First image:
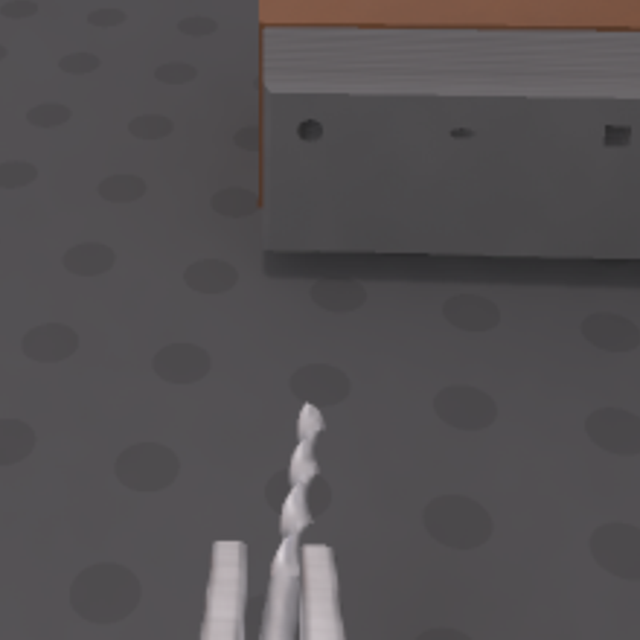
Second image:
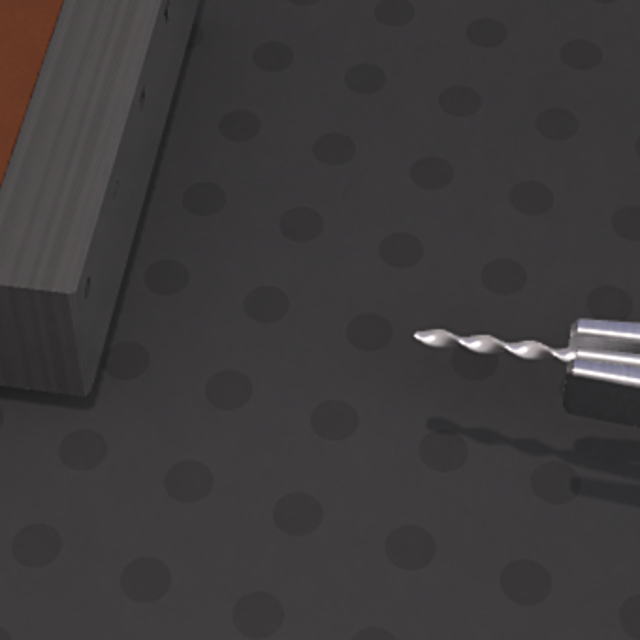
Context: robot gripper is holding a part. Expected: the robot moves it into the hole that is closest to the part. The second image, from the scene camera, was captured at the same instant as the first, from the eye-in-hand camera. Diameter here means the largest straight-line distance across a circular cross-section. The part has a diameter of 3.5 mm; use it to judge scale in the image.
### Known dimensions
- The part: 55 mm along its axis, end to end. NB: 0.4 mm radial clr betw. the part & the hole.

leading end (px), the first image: x=313, y=414
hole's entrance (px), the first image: x=310, y=130
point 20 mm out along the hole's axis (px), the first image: x=313, y=202
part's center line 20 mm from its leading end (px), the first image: x=296, y=520
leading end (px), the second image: x=417, y=335
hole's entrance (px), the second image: x=87, y=288
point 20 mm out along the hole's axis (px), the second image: x=189, y=300
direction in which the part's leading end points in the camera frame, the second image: [-0.93, -0.07, 0.36]
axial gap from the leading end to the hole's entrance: 63.6 mm
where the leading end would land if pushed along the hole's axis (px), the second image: x=86, y=294
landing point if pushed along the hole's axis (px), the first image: x=303, y=133
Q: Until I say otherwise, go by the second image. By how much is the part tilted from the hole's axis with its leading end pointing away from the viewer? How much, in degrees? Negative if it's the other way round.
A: 12
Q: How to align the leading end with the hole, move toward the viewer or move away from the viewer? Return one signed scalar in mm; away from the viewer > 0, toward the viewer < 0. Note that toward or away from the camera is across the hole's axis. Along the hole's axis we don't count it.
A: 0.2
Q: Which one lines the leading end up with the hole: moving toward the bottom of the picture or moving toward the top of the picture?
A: up
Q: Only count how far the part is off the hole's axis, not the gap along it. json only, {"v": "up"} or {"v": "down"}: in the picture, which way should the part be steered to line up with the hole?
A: {"v": "up"}
